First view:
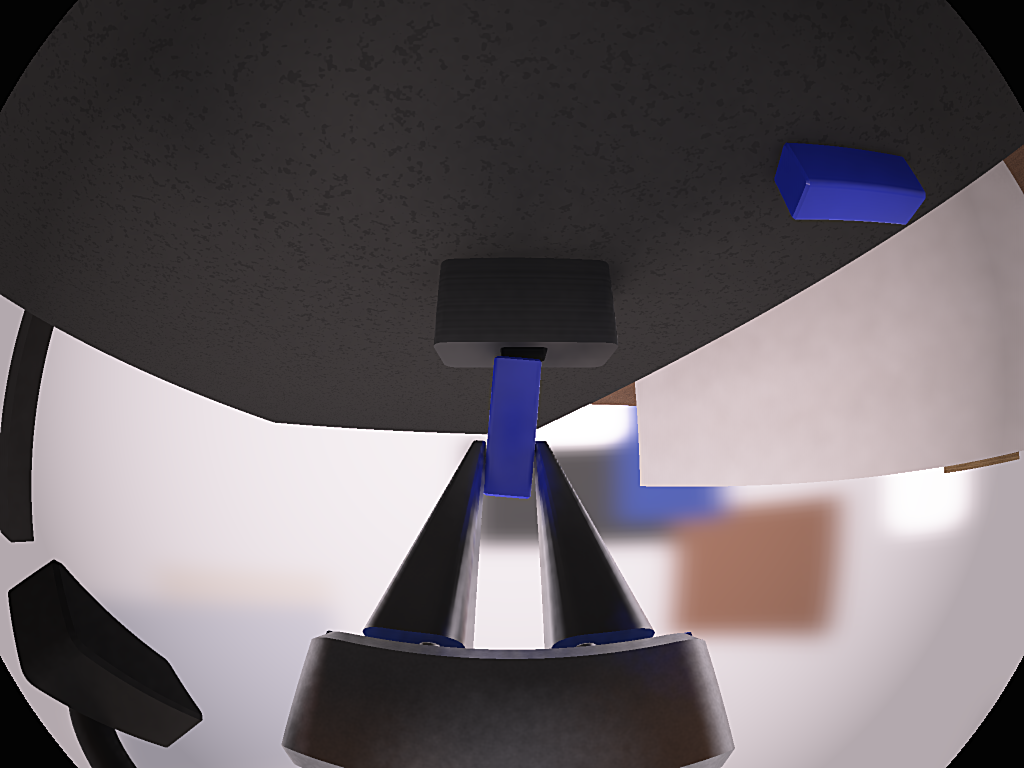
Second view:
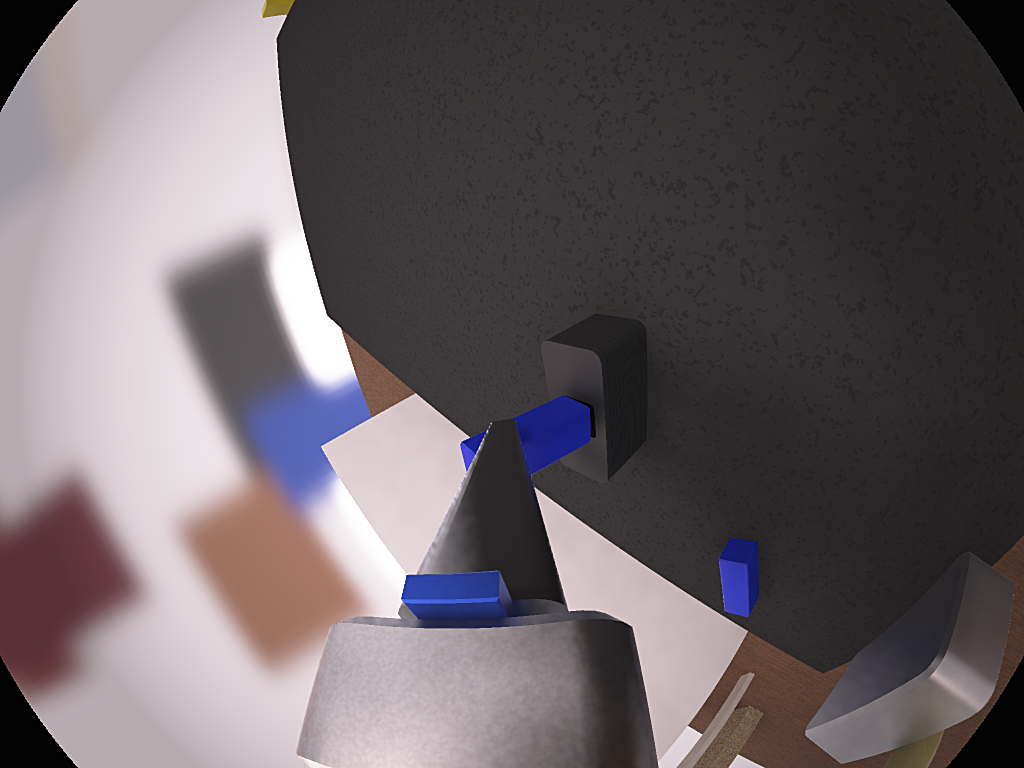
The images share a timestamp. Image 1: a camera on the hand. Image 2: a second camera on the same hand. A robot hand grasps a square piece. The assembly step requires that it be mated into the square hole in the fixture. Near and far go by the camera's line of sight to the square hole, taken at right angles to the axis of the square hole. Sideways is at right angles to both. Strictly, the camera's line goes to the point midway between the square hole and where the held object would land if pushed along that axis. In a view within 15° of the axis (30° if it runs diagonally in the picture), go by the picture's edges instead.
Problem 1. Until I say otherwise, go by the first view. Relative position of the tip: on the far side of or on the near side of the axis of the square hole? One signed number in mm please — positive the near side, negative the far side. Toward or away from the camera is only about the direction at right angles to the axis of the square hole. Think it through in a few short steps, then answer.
The first view: tip at [517, 361], square hole at [523, 354]
The second view: tip at [577, 417], square hole at [578, 416]
Let g be the gap along the axis, d the offset away from the first view's camera, and s the offset to the right in the first view
s ≈ -2.6 mm
In the first view it looks 3.0 mm out along the axis: 0.95 g + 0.32 d = 3.0
In the second view it looks -0.1 mm across the axis (down is positive): -0.7 d + 0.71 s = -0.1
Solving: g = 4.0 mm, d = -2.5 mm
Final answer: 2.5
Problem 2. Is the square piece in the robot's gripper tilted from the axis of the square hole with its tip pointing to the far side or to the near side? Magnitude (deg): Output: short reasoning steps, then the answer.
If it were straight, the square piece would be seen about 72° from end-on
It's seen about 80° from end-on
Its back end leans 80 - 72 = 8° to the far side, so its tip points to the near side
Final answer: near side, 8°
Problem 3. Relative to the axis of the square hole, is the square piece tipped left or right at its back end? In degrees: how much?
left, 5°
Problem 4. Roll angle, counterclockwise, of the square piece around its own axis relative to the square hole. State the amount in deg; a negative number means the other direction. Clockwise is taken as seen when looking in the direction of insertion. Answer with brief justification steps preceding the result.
Across its tip, its midline runs from [497, 359] to [538, 362]
Matched to the square hole, that would run from [497, 359] to [538, 362]
So it's rolled about 0°
Final answer: 0
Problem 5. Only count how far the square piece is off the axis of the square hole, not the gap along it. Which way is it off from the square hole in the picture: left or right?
Left
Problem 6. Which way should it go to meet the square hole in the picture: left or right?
Right
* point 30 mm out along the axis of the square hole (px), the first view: [524, 418]
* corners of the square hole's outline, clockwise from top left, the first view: [500, 347], [548, 347], [544, 361], [501, 361]
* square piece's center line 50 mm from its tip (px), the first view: [508, 471]
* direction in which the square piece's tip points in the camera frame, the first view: [0.08, -0.99, 0.11]
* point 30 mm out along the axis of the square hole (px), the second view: [539, 447]
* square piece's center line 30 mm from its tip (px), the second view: [530, 442]
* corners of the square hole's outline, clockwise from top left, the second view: [561, 394], [593, 405], [596, 439], [565, 426]
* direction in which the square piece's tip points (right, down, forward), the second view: [0.82, -0.33, 0.47]
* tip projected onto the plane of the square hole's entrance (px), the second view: [582, 413]
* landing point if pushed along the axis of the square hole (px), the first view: [517, 353]
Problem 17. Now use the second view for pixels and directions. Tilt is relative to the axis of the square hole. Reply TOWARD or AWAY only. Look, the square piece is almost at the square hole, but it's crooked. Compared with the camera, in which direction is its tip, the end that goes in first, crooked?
TOWARD
